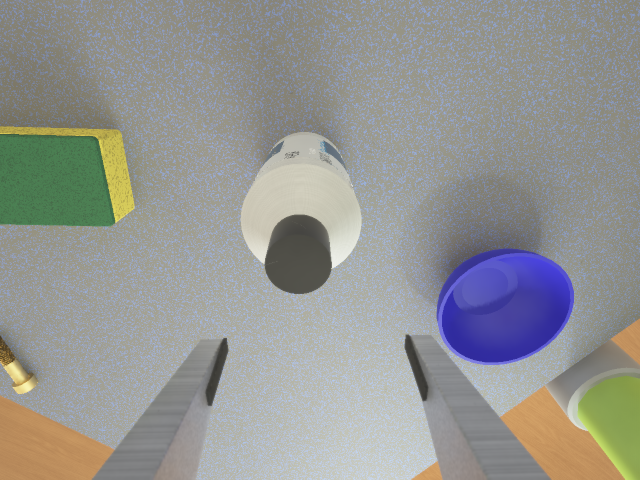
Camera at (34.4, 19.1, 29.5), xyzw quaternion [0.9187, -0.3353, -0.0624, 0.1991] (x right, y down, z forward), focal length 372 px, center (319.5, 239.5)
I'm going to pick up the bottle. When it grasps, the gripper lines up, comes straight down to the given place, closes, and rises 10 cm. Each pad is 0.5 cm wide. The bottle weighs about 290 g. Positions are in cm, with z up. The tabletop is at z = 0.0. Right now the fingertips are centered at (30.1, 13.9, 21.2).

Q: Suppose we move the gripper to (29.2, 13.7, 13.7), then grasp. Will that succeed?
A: Yes.
